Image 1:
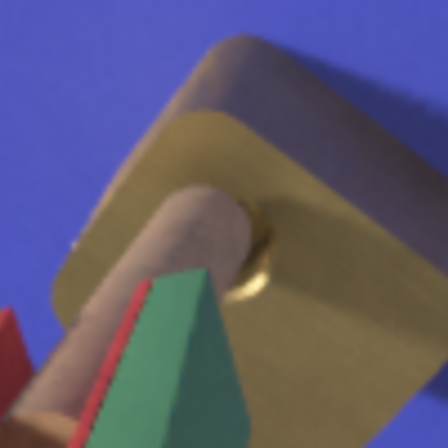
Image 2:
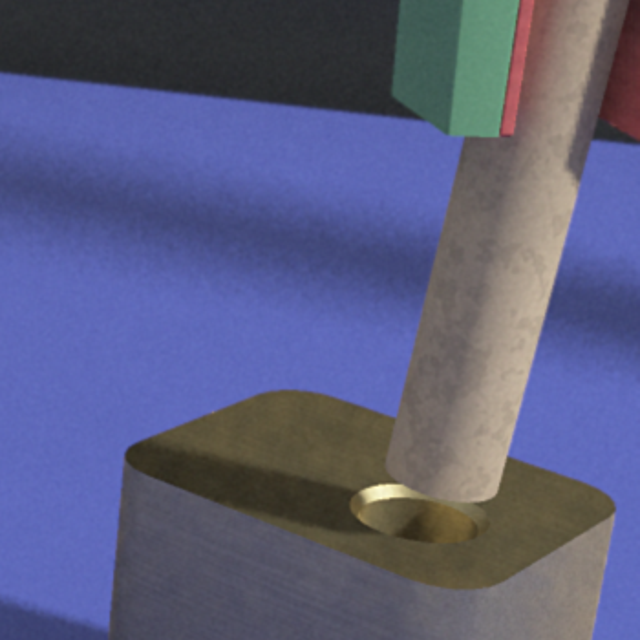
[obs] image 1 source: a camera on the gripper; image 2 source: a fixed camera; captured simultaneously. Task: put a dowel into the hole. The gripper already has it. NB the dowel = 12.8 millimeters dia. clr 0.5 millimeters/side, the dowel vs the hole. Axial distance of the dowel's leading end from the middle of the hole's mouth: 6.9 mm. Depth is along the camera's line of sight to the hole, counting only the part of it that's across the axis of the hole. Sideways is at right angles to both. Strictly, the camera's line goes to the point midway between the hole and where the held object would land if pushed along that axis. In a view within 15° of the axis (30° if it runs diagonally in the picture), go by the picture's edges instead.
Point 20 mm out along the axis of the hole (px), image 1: x=197, y=311
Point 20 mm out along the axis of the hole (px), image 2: x=443, y=351

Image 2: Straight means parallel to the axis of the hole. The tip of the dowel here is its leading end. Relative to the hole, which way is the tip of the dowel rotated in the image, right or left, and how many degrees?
Left, 5 degrees

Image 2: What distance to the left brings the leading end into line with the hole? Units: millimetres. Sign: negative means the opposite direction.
1.8

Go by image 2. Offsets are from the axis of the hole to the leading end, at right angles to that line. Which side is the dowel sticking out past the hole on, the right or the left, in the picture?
right
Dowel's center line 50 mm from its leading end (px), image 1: x=86, y=416
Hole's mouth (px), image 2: x=419, y=512

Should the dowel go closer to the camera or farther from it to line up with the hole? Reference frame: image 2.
Farther

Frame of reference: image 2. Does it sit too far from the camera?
No.
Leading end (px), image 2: x=441, y=476
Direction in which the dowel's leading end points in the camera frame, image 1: [0.09, -0.50, 0.86]
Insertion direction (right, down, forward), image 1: [0.00, -0.52, 0.85]
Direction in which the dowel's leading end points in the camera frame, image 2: [-0.15, 0.91, 0.39]
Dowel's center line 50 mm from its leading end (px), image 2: x=552, y=41
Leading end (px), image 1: x=203, y=232
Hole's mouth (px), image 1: x=218, y=248
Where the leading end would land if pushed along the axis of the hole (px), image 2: x=432, y=531
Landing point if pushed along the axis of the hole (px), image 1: x=210, y=213
